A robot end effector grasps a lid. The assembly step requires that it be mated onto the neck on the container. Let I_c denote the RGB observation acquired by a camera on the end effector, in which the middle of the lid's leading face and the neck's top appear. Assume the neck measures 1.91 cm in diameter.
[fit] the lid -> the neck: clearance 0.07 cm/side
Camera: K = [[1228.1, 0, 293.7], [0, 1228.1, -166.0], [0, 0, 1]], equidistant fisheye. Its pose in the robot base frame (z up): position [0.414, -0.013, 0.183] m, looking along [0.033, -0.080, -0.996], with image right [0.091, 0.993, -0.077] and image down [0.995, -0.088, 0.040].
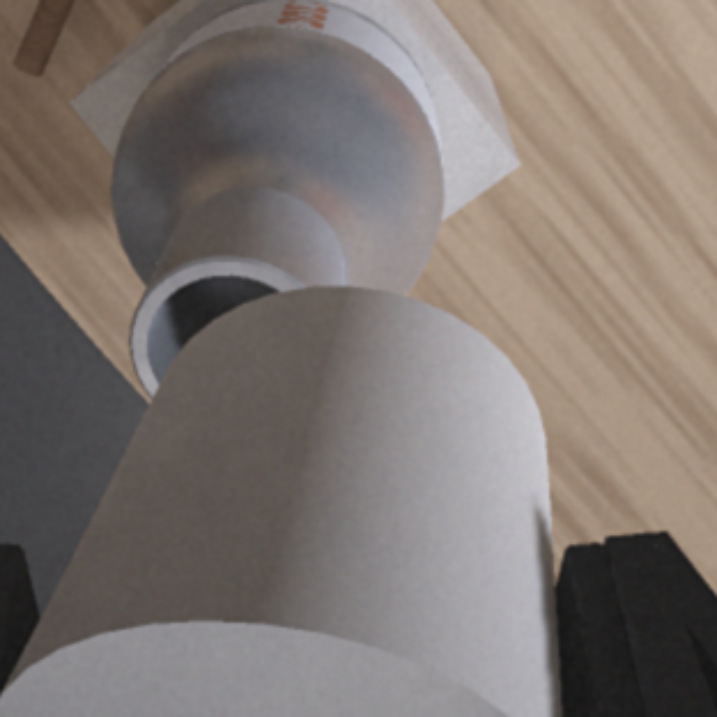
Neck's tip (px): (231, 352)
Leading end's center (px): (345, 456)
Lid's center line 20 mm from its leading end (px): (300, 670)
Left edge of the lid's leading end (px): (152, 413)
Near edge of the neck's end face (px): (247, 259)
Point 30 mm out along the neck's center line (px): (177, 536)
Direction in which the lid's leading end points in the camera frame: [0.14, -0.09, 0.99]
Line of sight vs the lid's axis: 35°
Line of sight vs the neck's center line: 27°
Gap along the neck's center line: 33.5 mm
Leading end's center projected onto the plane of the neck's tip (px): (359, 261)
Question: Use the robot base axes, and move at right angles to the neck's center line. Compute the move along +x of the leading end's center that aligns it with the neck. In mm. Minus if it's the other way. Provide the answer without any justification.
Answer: +8.5
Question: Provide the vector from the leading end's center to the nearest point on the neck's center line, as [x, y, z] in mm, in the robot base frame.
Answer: [8.5, -12.3, 0.0]
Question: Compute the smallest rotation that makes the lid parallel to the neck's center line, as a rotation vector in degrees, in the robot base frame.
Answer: [-4, -2, 0]
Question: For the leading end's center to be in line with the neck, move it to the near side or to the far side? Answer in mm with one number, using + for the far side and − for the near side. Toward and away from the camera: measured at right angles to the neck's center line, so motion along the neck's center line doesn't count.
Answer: +11.3
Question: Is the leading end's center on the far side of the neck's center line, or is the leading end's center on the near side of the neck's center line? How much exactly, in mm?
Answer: Near side, 11.3 mm
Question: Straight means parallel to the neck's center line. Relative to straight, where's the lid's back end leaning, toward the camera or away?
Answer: It's leaning away from the camera.
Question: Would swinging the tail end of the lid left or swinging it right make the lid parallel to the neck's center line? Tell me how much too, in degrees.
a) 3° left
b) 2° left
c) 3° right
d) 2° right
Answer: c
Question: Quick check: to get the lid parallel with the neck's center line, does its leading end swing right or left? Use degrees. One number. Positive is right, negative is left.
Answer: -3
